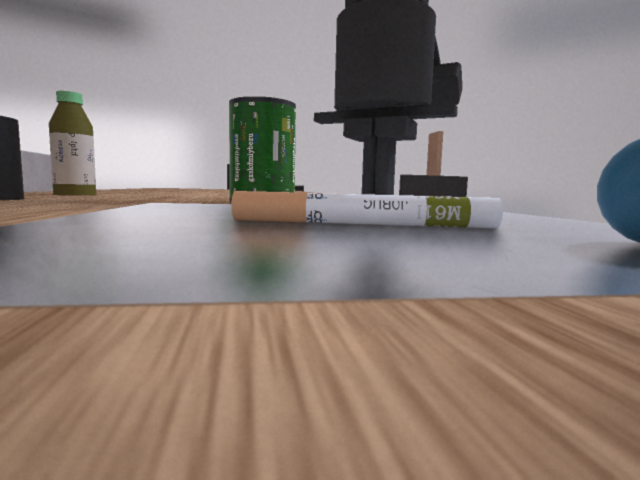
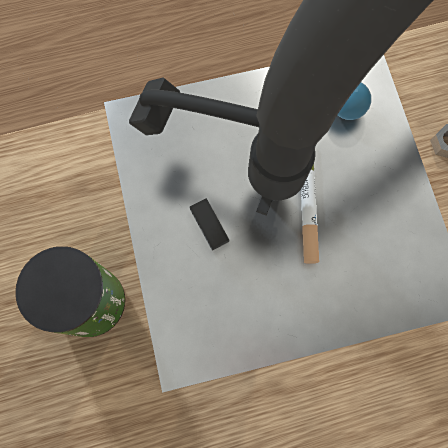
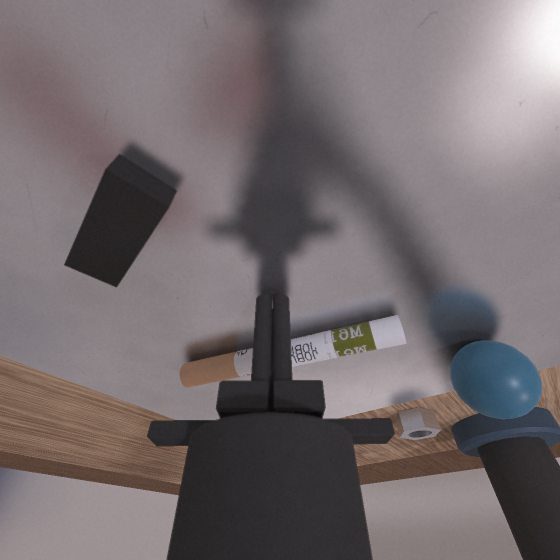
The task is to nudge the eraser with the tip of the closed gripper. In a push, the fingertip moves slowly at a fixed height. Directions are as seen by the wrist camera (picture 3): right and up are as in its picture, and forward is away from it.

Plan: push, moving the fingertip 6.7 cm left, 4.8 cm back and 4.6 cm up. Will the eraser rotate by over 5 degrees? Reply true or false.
true
